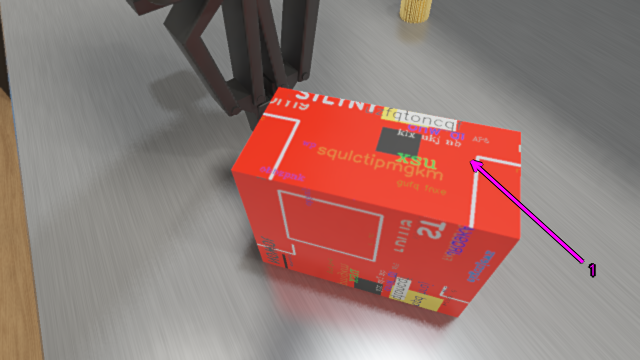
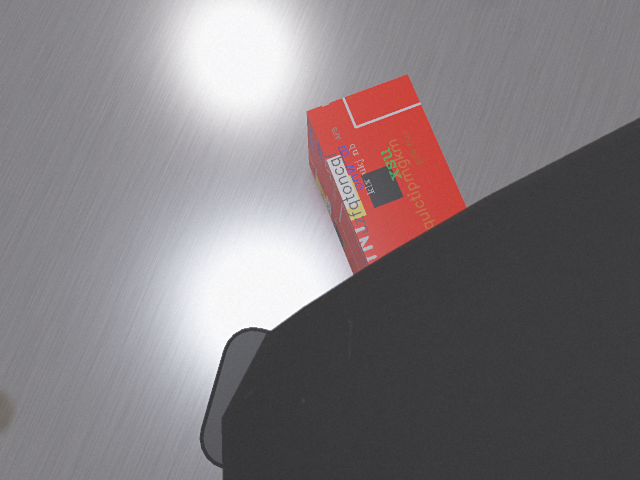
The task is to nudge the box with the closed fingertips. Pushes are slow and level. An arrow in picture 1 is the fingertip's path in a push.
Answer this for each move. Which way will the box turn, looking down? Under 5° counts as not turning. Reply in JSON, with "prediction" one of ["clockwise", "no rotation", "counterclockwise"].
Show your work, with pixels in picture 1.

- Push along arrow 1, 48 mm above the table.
Center of mass: (371, 206)
Path: (582, 261) to (472, 162)
Looking along the push, its line passes 51 mm right of the center of mass.
Pushing on the right turns it counterclockwise.
Answer: {"prediction": "counterclockwise"}
